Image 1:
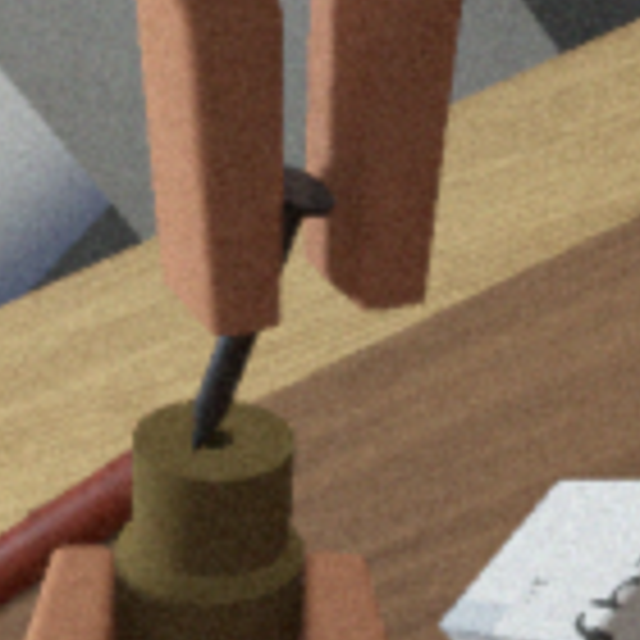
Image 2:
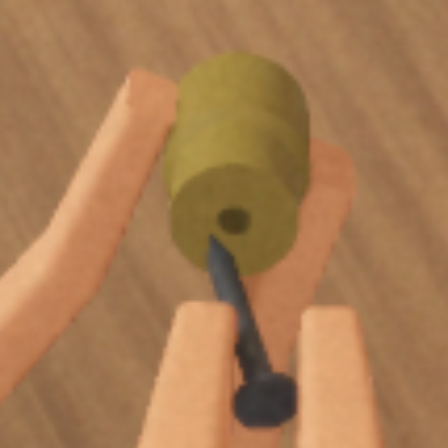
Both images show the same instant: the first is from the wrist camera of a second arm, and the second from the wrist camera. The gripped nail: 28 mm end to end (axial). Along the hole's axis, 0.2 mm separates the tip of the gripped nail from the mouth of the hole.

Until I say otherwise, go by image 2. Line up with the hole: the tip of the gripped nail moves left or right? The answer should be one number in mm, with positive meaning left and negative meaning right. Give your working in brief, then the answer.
Tip at (211, 236), hole at (234, 221)
Gap along the axis ≈ 0.2 mm
Pushed straight in, it lands at (211, 235)
Its miss has a component of 21.6 px left
Scale that way ≈ 8.7 px/mm
Offset = 21.6 / 8.7 = 2.5 mm
So: -2.5
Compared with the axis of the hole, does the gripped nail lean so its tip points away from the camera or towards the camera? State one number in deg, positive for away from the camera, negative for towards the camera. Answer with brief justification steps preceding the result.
Tip at (211, 236)
20 mm back along its center line: (250, 352)
If it were straight, that would be at (204, 331)
The difference has a component of 22.3 px away from the camera
At about 7.93 px/mm, that's 22.3 / 7.93 = 2.8 mm
Its back end leans asin(2.8 / 20) = 8° that way, so its tip points towards the camera
So: -8
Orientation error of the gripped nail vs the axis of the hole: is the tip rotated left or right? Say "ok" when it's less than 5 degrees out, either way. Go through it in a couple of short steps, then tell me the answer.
Tip at (211, 236)
20 mm back along its center line: (250, 352)
If it were straight, that would be at (204, 331)
The difference has a component of 47.2 px right
At about 9.5 px/mm, that's 47.2 / 9.5 = 5.0 mm
Its back end leans asin(5.0 / 20) = 14° that way, so its tip points left
So: left
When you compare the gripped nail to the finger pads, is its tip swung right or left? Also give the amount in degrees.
left, 15 degrees
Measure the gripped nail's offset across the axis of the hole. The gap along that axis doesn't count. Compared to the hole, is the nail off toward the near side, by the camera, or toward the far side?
Toward the far side, 2.0 mm.
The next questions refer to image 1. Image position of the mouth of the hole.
(213, 438)
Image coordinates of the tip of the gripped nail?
(195, 450)
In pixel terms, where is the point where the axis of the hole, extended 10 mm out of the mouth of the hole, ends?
(216, 342)
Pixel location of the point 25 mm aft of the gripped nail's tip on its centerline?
(283, 216)
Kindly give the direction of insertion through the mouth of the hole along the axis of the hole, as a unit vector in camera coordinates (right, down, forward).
[-0.03, 0.88, 0.48]
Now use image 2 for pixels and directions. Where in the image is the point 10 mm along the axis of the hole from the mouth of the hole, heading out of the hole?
(232, 266)
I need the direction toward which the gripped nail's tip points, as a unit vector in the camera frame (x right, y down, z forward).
[-0.27, -0.59, 0.76]
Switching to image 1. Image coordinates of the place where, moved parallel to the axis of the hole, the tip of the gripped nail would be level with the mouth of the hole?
(195, 452)
